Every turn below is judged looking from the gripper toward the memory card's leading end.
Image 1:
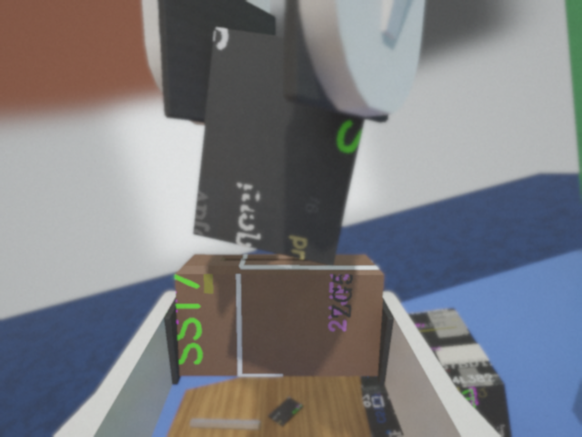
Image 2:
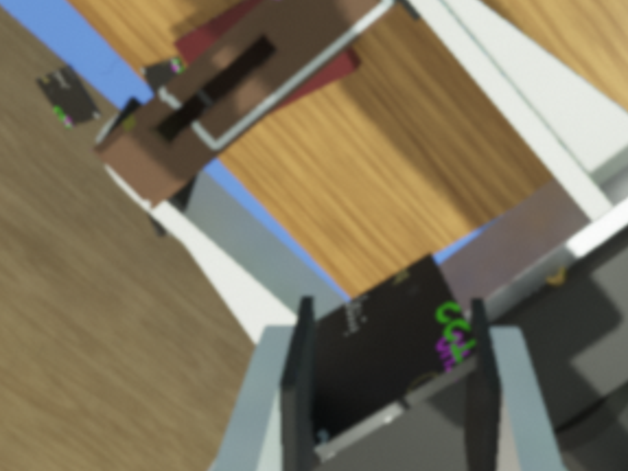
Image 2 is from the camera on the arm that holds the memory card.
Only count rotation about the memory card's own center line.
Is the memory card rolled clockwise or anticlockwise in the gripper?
anticlockwise
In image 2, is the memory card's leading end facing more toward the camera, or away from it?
away
